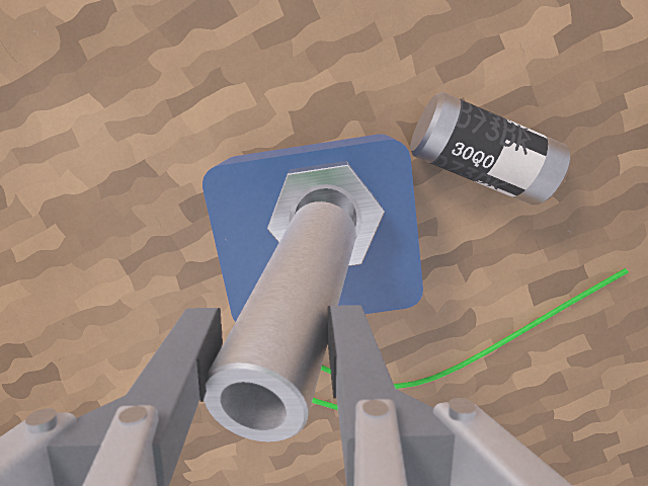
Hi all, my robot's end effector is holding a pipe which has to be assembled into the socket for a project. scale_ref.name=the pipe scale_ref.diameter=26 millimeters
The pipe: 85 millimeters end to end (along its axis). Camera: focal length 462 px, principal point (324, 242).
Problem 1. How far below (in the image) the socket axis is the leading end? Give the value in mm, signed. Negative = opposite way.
1.3
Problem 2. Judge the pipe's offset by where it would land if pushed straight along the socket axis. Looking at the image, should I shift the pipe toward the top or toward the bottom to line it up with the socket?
Shift it toward the top of the image.
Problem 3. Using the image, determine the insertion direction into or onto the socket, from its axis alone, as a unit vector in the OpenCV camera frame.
[0.00, -0.29, 0.96]
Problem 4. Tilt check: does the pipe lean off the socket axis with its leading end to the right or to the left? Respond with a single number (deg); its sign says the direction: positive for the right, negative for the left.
10.8
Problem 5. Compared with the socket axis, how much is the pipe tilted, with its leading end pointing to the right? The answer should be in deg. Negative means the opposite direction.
10.8
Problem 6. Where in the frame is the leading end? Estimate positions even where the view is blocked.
(323, 232)
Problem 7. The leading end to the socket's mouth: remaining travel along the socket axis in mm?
Hard to tell when looking along the axis: roughly 5 to 25 mm. A look from the side would settle it.
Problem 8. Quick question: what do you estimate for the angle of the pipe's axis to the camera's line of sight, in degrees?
30.9°
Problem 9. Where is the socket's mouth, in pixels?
(325, 220)
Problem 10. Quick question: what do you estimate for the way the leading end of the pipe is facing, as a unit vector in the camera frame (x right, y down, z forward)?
[0.19, -0.50, 0.85]
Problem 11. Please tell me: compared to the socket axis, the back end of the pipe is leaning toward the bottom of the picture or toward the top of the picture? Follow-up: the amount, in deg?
Down, 13.3°
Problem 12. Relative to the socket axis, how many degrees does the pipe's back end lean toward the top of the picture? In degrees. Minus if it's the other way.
-13.3
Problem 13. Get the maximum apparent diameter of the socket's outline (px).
63 px
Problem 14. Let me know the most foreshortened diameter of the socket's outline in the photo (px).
61 px
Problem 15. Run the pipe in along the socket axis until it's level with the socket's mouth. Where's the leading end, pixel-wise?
(323, 223)
